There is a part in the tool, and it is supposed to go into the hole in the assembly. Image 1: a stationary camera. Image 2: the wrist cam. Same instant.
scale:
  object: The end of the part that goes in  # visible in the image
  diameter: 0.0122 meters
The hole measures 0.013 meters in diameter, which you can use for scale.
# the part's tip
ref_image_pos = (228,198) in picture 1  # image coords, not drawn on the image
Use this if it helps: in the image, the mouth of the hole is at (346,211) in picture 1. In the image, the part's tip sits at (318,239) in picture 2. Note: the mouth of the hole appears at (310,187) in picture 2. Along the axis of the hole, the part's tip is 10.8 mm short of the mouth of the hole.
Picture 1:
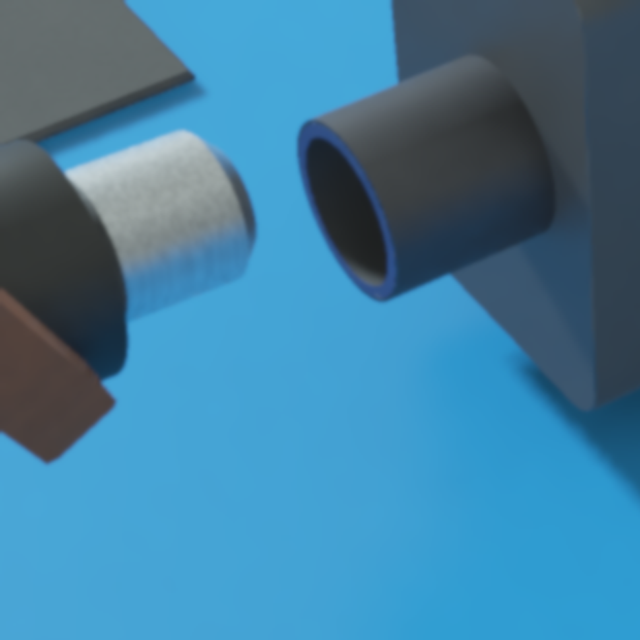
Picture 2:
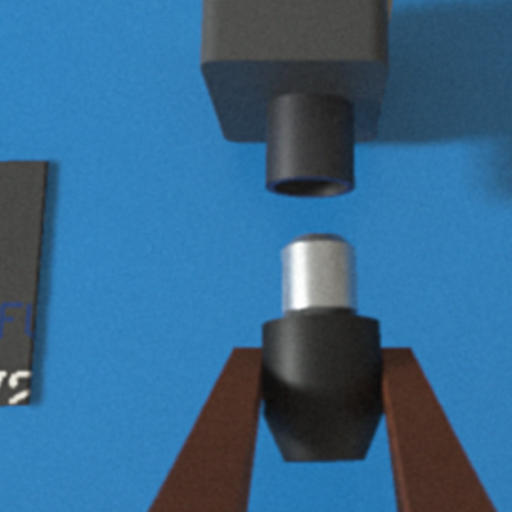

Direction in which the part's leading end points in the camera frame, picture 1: [0.77, -0.38, 0.52]
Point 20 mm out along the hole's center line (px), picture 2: (309,301)
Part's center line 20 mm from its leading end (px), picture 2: (322,362)
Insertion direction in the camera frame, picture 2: [0.00, -0.95, 0.30]
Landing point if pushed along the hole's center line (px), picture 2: (318,176)
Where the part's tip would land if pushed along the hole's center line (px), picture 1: (349,148)
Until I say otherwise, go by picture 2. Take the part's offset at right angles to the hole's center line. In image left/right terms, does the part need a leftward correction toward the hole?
Yes
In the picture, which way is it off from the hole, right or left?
right
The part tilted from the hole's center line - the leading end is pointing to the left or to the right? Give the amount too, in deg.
2° left
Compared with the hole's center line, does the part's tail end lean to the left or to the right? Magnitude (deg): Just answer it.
2° right
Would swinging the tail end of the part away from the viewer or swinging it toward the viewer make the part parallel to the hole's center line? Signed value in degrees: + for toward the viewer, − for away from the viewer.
-4
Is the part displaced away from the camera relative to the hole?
No
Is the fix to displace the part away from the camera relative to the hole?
Yes
